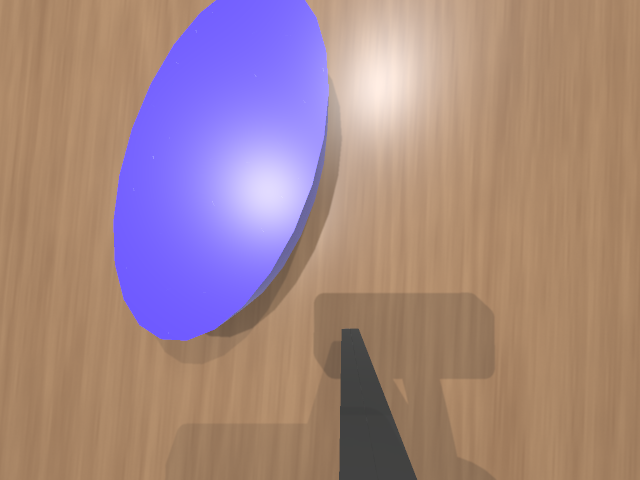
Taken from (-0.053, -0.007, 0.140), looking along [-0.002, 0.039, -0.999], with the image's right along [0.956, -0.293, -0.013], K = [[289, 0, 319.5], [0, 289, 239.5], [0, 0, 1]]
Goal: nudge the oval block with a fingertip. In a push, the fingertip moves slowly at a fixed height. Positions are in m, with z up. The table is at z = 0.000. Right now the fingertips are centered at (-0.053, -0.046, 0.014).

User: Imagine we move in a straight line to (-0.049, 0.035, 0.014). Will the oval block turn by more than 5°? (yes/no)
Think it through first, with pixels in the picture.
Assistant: The push goes from (349, 337) to (303, 157).
In the picture, it goes mostly up.
The center of mass is at (234, 168).
The push's line passes right of the center of mass.
Pushing up, right of the center of mass, turns it counterclockwise.
Answer: yes

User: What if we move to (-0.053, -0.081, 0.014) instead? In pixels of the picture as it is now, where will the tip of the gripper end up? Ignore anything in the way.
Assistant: (374, 418)
